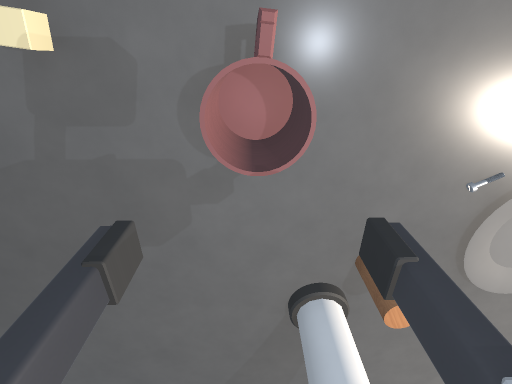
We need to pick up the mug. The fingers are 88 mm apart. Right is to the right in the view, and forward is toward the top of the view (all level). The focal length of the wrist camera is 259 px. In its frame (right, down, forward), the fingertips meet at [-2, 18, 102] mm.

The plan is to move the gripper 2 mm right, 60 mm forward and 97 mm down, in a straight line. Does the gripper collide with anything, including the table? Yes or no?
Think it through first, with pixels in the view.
Path of the gripper's tip: [251, 238] to [253, 63]
Height above the table: 194 mm to 97 mm
Nothing is in the way.
Answer: No
